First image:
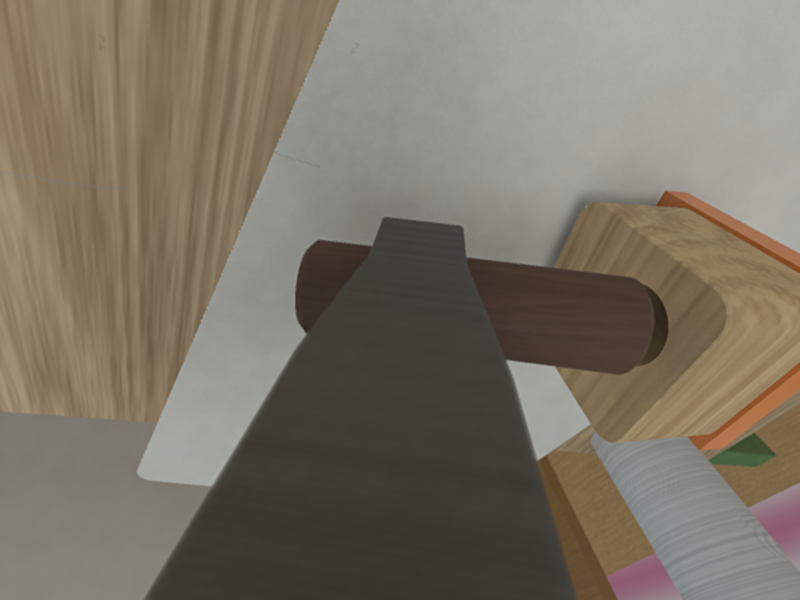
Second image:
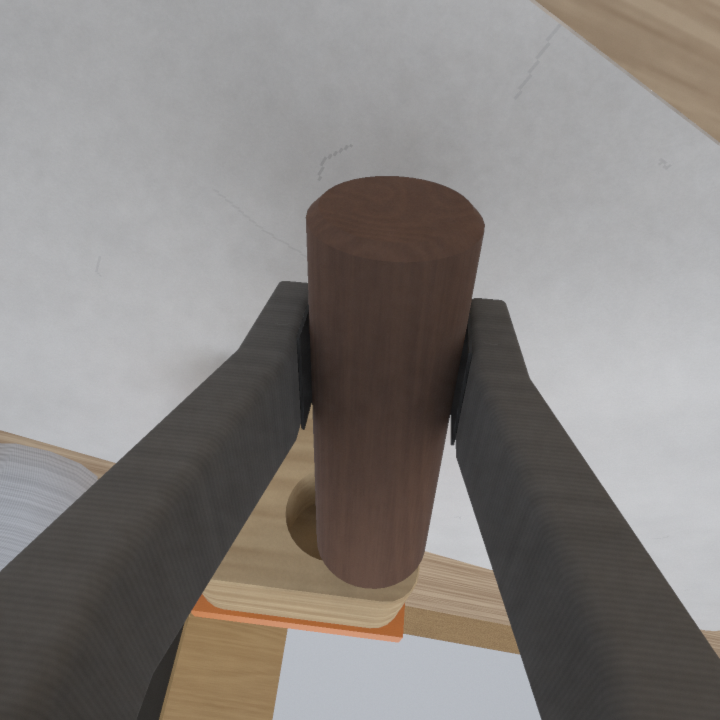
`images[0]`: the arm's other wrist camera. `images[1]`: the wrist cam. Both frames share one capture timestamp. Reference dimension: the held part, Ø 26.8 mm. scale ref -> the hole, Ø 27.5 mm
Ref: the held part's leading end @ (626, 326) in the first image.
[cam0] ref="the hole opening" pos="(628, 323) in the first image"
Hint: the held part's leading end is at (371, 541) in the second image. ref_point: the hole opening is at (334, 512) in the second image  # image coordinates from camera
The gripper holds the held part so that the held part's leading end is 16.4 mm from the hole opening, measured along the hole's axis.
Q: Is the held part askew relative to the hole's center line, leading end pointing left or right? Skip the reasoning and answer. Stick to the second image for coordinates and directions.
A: Right
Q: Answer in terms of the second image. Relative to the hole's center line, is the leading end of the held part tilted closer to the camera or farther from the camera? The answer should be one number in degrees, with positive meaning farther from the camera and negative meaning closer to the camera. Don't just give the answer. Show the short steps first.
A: Leading end at (371, 541)
50 mm back along its center line: (382, 394)
If it were straight, that would be at (396, 457)
The difference has a component of 64.9 px farther from the camera
At about 4.83 px/mm, that's 64.9 / 4.83 = 13.4 mm
Its rear end leans asin(13.4 / 50) = 16° that way, so its leading end points closer to the camera
Answer: -16
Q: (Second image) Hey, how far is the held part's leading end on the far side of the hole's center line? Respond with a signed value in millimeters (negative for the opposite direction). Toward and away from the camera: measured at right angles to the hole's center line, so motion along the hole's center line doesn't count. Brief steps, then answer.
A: The second image: leading end at (371, 541), hole at (334, 512)
The first image: leading end at (626, 326), hole at (628, 323)
Let g be the gap along the axis, d the offset away from the second image's camera, and s the offset to the right in the second image
s ≈ 11.0 mm
In the second image it looks -6.2 mm out along the axis: 0.33 g + 0.94 d - 0.1 s = -6.2
In the first image it looks 0.7 mm out along the axis: 0.71 g + 0.48 d - 0.52 s = 0.7
Solving: g = 16.7 mm, d = -11.3 mm
Answer: -11.3
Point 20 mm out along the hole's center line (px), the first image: (575, 324)
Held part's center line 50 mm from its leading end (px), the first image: (443, 303)
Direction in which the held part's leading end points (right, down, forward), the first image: [0.99, 0.12, -0.04]
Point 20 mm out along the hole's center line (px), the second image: (336, 485)
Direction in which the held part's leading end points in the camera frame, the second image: [-0.03, 0.77, 0.64]
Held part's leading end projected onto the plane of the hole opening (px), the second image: (365, 559)
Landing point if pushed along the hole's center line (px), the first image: (675, 325)
